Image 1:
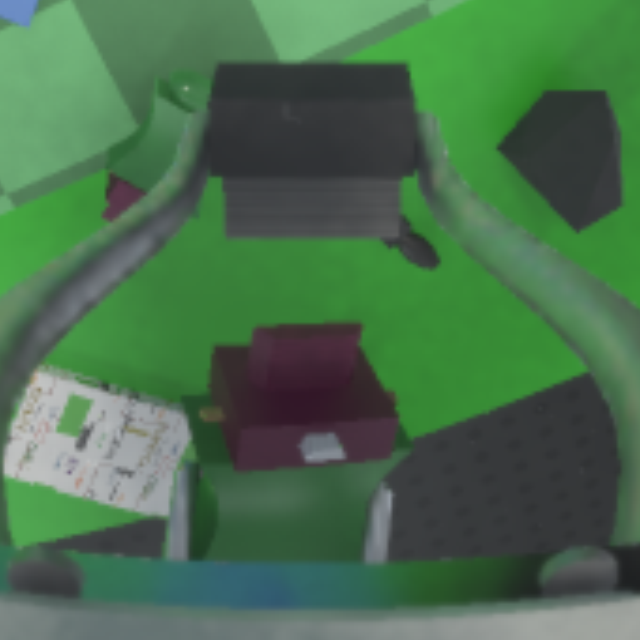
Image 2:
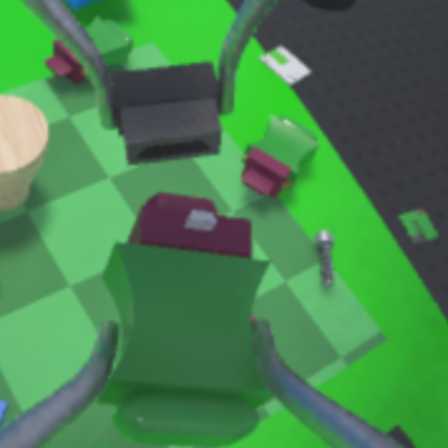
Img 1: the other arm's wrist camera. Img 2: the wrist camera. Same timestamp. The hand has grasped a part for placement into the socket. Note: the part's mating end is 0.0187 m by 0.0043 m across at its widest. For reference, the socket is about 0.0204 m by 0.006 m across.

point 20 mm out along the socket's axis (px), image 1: (312, 321)
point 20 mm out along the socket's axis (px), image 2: (184, 213)
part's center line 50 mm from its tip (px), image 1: (274, 541)

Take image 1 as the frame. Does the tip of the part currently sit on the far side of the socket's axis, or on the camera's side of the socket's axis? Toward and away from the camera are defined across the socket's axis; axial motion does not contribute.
camera's side

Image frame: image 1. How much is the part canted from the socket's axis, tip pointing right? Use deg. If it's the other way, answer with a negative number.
8
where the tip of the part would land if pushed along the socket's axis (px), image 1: (312, 235)
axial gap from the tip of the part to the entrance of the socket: 18.4 mm

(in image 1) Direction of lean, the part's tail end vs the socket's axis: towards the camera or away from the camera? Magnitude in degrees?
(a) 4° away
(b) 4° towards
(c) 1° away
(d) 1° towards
b

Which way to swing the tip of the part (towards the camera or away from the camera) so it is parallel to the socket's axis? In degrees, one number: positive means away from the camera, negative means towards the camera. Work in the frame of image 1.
-4
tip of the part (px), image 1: (312, 330)

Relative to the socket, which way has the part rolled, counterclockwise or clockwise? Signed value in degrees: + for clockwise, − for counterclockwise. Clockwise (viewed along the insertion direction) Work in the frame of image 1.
16

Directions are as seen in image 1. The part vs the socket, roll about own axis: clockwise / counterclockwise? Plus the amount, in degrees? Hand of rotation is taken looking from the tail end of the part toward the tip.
clockwise, 16°
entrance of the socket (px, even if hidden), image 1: (312, 220)
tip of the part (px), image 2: (184, 199)
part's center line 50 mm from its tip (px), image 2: (185, 392)
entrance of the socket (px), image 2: (173, 149)
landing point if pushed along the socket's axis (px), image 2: (173, 140)
